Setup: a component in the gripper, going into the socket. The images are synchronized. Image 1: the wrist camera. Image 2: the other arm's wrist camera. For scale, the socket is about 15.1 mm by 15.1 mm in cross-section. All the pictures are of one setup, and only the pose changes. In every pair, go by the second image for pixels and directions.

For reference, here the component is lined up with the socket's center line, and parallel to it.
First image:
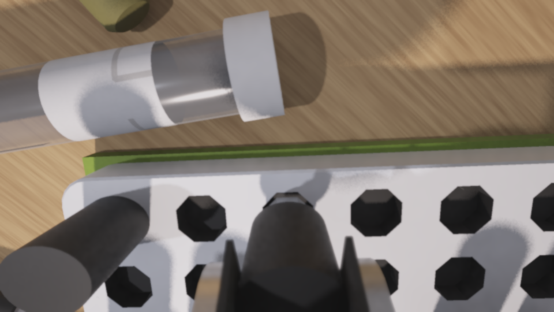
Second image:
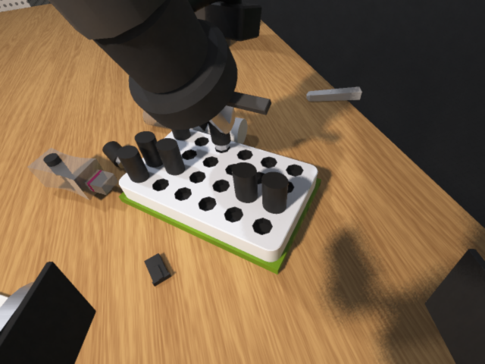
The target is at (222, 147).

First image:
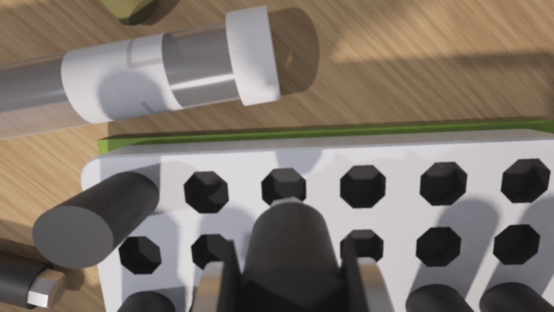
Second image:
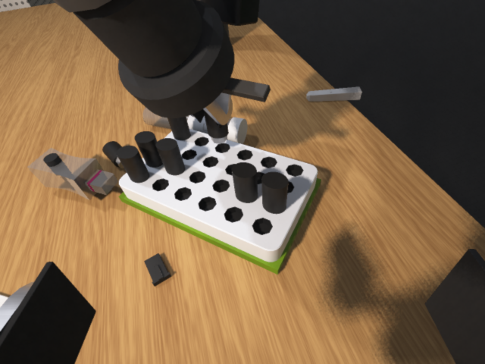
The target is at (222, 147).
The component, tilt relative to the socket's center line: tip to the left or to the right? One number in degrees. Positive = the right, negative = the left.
0

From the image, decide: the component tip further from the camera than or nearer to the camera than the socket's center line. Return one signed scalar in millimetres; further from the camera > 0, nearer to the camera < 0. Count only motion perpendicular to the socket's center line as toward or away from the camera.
-4.2

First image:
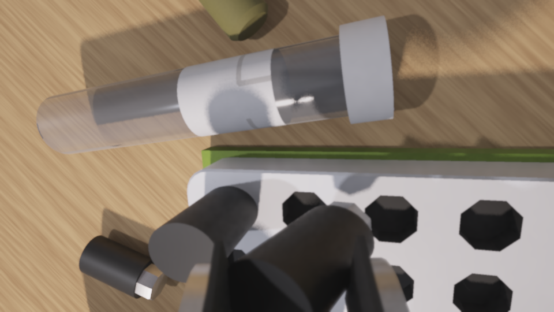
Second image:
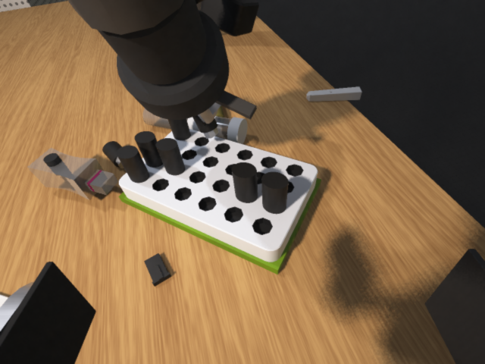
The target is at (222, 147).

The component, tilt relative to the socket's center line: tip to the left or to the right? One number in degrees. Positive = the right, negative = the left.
15

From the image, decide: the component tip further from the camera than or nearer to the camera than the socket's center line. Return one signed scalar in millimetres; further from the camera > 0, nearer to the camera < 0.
9.3

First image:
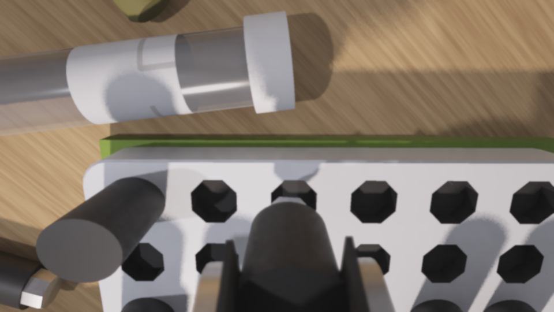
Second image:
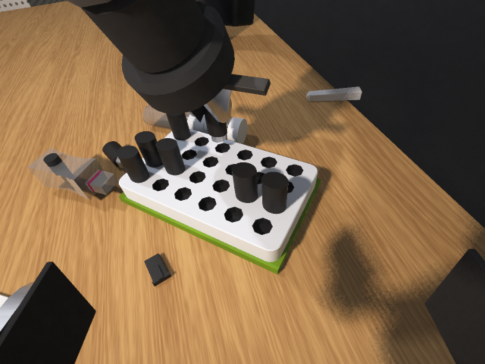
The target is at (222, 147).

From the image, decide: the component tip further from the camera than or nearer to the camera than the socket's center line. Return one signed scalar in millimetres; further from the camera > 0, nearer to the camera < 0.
1.0
